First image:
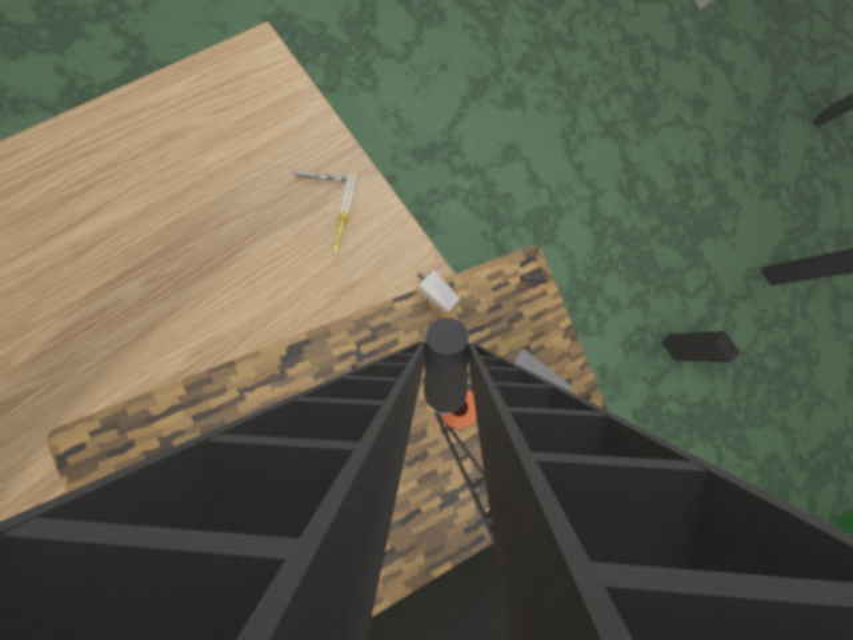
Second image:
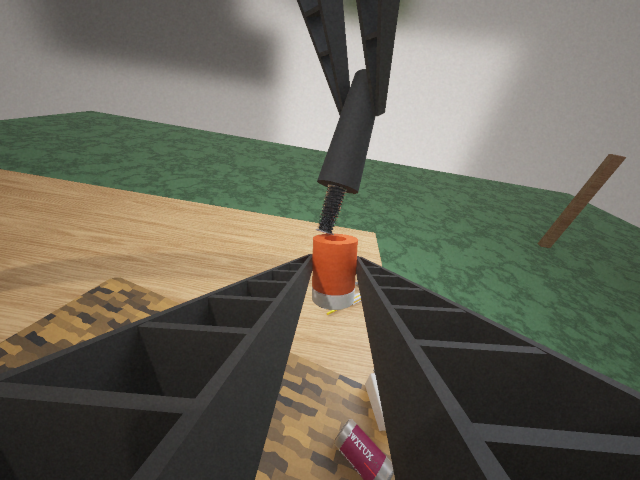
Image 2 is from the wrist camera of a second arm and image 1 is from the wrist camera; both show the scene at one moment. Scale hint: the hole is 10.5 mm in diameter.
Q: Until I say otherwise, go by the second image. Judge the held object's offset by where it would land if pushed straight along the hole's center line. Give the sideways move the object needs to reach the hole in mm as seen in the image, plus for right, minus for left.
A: +5.5 mm

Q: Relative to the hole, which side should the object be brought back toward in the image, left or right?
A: Right

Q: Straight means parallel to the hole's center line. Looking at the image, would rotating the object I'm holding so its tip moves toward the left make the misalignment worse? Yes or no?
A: Yes

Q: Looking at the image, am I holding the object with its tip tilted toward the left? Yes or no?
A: Yes

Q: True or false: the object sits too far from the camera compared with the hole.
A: True

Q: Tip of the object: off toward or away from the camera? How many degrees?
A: Toward, 11°

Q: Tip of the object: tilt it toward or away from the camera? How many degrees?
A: Away, 11°
